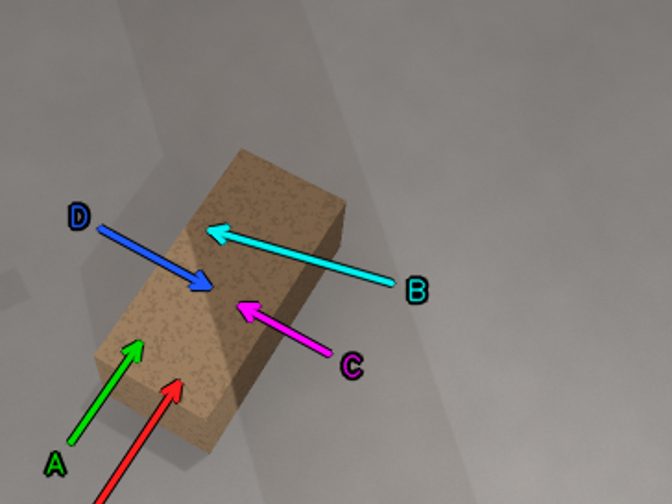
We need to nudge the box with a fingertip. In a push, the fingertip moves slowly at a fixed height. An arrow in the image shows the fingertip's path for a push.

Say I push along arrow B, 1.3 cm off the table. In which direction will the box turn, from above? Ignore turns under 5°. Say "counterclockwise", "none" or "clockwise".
counterclockwise
